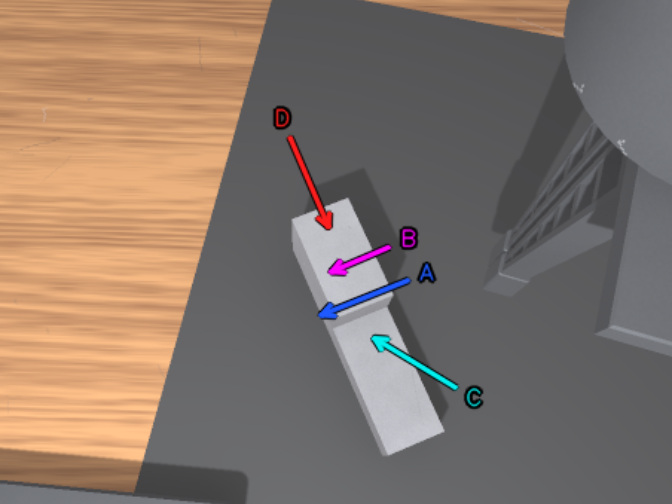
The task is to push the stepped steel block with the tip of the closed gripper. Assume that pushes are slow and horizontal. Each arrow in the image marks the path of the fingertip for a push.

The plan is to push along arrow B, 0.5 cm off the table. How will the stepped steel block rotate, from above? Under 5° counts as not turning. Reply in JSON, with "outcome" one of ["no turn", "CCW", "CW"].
{"outcome": "CCW"}
